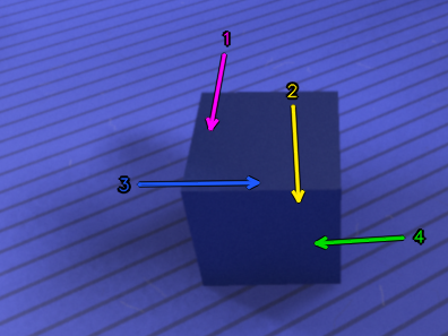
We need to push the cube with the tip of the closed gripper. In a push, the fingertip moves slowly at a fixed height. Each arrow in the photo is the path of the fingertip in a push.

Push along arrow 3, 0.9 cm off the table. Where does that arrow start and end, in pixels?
From [139, 184] to [257, 182]

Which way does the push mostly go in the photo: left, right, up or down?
right

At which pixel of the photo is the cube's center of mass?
[271, 188]

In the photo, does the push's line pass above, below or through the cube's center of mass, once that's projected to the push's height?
Above it

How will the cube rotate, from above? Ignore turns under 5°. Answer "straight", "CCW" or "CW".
CW
